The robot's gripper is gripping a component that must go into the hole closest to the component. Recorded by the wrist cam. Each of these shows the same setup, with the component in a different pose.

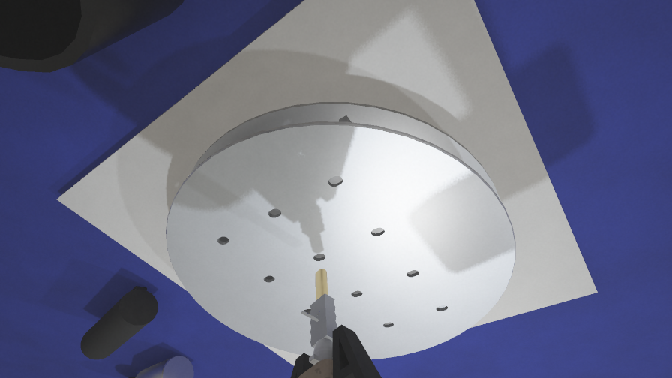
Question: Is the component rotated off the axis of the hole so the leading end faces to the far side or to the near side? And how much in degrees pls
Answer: Far side, 7°
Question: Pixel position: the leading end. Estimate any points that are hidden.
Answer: [321, 272]

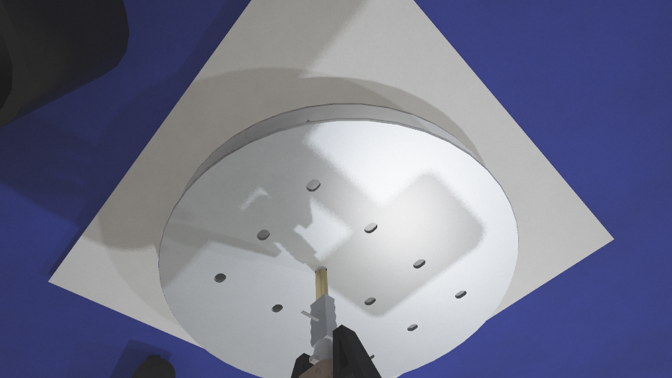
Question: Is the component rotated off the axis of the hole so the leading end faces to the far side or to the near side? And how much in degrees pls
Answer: 0°
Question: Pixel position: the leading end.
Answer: [321, 272]

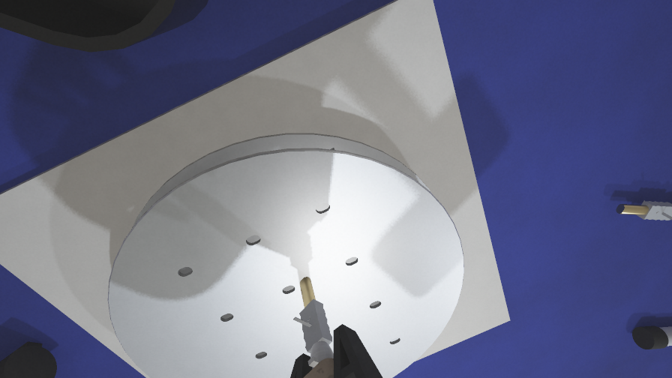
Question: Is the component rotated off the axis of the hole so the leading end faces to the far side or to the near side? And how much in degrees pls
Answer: Far side, 1°
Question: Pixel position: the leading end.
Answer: [305, 281]

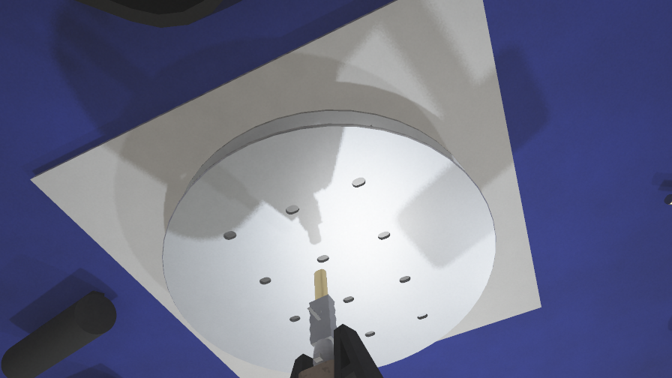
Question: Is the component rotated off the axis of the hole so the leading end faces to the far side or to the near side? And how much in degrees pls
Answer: 0°
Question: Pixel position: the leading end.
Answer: [320, 272]
